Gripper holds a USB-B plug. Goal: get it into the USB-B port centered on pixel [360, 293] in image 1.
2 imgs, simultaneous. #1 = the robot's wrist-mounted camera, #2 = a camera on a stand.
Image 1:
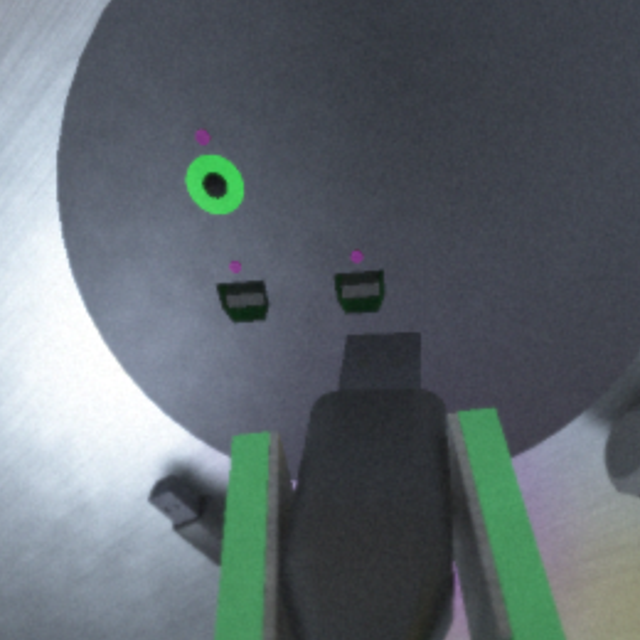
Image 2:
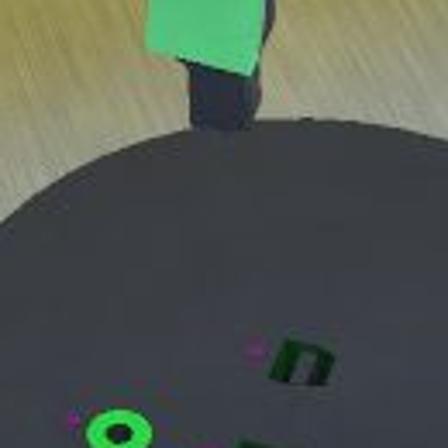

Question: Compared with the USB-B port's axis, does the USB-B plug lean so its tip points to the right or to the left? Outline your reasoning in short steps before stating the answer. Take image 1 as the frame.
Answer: Tip at (385, 360)
30 mm back along its center line: (369, 579)
If it were straight, that would be at (395, 584)
The difference has a component of 25.9 px to the left
At about 12.74 px/mm, that's 25.9 / 12.74 = 2.0 mm
Its rear end leans asin(2.0 / 30) = 4° that way, so its tip points to the right
Final answer: right
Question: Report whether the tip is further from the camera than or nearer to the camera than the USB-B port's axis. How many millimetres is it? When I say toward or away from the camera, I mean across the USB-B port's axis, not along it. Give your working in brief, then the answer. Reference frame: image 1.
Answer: Image 1: tip at (385, 360), USB-B port at (360, 293)
Image 2: tip at (227, 112), USB-B port at (303, 364)
Let g be the gap along the axis, d the offset away from image 1's camera, and s the offset to the right in image 1
s ≈ 3.2 mm
In image 1 it looks 7.2 mm out along the axis: 0.49 g + 0.87 d - 0.03 s = 7.2
In image 2 it looks 31.7 mm out along the axis: 0.71 g - 0.22 d + 0.67 s = 31.7
Solving: g = 37.7 mm, d = -12.8 mm
Final answer: 12.8 mm nearer
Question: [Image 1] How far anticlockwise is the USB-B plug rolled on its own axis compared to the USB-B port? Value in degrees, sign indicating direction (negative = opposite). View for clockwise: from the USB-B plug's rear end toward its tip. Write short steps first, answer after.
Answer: Across its tip, its midline runs from (350, 361) to (420, 359)
Matched to the USB-B port, that would run from (350, 361) to (420, 359)
So it's rolled about 0°
Final answer: 0
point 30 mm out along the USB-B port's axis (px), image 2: (311, 197)
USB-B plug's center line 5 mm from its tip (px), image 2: (226, 82)
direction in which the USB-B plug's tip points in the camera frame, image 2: [0.08, 0.66, 0.74]
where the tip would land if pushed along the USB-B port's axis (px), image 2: (224, 325)
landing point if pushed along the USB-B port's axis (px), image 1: (378, 217)
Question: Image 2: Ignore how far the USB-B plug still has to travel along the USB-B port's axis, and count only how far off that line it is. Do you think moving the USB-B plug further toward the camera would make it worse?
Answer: No
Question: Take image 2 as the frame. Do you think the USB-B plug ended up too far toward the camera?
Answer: No
